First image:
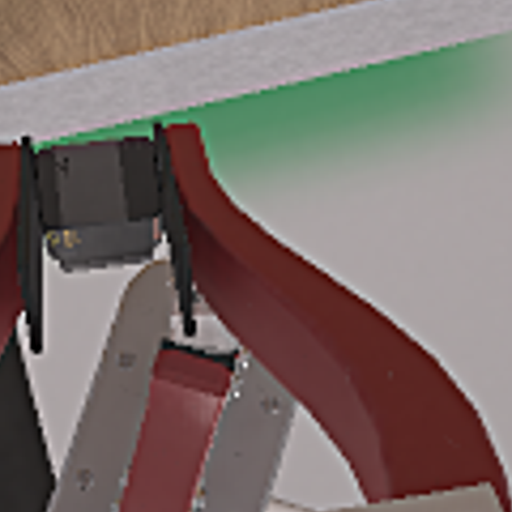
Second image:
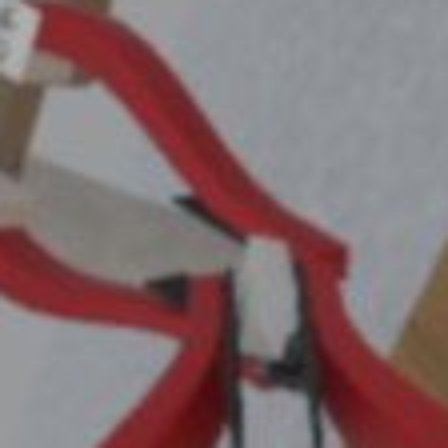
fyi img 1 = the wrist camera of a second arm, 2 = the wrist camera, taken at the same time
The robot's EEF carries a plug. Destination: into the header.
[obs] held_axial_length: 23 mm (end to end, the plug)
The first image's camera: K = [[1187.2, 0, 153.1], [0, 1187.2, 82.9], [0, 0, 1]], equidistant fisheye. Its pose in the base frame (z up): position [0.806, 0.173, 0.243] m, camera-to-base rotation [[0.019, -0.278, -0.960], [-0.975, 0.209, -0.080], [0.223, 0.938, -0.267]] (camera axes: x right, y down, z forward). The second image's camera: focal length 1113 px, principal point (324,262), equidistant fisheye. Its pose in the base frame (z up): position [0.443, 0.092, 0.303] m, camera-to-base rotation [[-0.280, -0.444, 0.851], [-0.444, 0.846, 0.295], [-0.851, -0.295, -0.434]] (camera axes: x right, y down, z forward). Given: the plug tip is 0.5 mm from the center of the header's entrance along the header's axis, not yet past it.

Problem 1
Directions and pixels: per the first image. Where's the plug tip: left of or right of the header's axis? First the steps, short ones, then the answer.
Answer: Leading end at (205,295), header at (104,238)
Gap along the axis ≈ 0.5 mm
Pushed straight in, it lands at (205,294)
Its miss has a component of 101.4 px right
Scale that way ≈ 6.13 px/mm
Offset = 101.4 / 6.13 = 16.5 mm
Answer: Right
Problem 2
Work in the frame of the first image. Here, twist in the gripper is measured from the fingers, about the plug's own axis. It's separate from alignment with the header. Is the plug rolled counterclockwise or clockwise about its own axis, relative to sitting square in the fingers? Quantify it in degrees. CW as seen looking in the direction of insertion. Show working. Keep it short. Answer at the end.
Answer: Across its leading end, its midline runs from (169,297) to (240,294)
Square in the fingers, that would run from (171,286) to (238,305)
So it's rolled about 19° clockwise
Answer: Clockwise, 19°
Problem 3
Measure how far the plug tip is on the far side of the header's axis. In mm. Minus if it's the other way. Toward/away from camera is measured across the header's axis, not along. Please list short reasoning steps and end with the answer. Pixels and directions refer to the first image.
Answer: The first image: leading end at (205,295), header at (104,238)
The second image: leading end at (260,267), header at (293,355)
Let g be the gap along the axis, d the offset away from the first image's camera, and s the offset to the right in the first image
s ≈ 16.5 mm
In the first image it looks 11.1 mm out along the axis: 0.35 g - 0.93 d + 0.11 s = 11.1
In the second image it looks -16.3 mm out along the axis: 0.48 g + 0.3 d - 0.83 s = -16.3
Solving: g = 0.7 mm, d = -9.7 mm
Answer: -9.7
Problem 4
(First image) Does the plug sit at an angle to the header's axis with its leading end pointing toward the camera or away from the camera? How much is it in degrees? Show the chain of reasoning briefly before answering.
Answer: Leading end at (205,295)
20 mm back along its center line: (204,328)
If it were straight, that would be at (200,329)
The difference has a component of 0.9 px away from the camera
At about 5.37 px/mm, that's 0.9 / 5.37 = 0.2 mm
Its tail end leans asin(0.2 / 20) = 1° that way, so its leading end points toward the camera
Answer: Toward, 1°
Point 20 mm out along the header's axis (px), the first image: (108,277)
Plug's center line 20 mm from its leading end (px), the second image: (267,313)
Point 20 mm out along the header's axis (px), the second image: (300,411)
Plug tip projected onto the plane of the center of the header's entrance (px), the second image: (260,266)
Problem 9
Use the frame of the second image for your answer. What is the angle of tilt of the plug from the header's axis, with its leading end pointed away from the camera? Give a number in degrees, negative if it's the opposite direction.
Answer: 2
